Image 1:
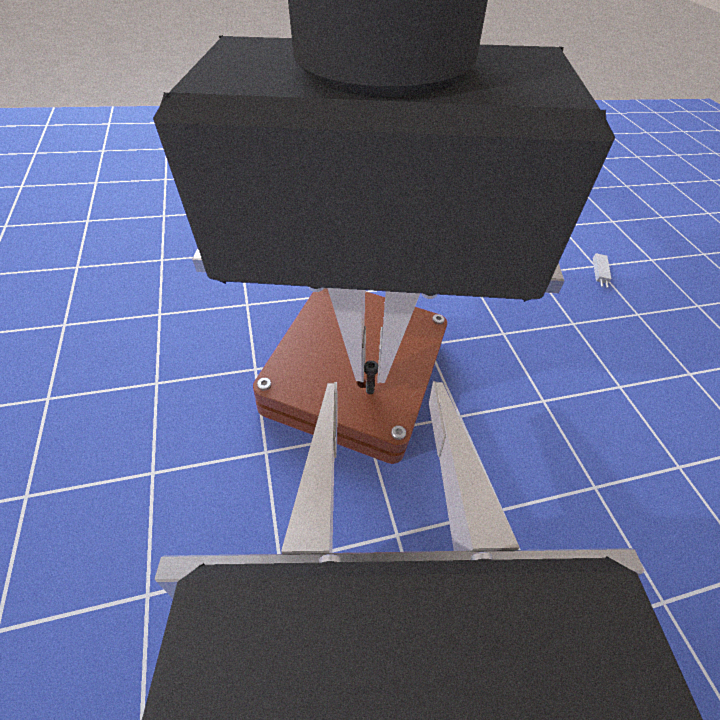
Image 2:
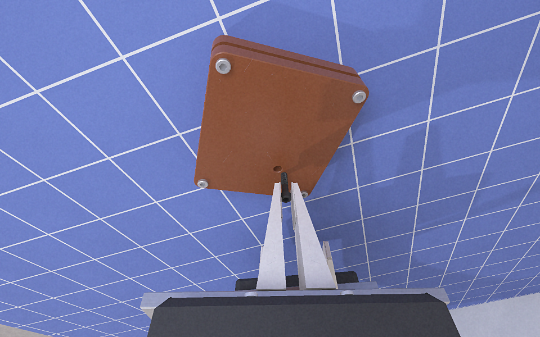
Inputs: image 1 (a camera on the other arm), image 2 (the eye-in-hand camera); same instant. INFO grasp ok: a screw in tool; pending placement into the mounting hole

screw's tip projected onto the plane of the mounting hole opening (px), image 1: [370, 391]
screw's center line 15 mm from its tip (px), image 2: [285, 193]
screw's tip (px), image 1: [370, 391]
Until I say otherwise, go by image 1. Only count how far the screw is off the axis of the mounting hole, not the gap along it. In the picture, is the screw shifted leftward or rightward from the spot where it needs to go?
It's shifted rightward.
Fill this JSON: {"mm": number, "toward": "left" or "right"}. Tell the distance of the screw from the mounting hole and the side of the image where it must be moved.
{"mm": 4.1, "toward": "left"}
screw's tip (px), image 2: [283, 174]
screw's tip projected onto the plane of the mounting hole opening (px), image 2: [283, 173]
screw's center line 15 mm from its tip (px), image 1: [371, 371]
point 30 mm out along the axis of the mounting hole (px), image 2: [284, 210]
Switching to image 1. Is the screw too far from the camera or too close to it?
Too close to the camera, by 4.0 mm.
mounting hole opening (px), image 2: [277, 169]
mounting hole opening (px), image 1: [362, 383]
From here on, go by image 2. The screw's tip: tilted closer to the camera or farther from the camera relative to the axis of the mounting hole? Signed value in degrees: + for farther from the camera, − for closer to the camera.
1.0
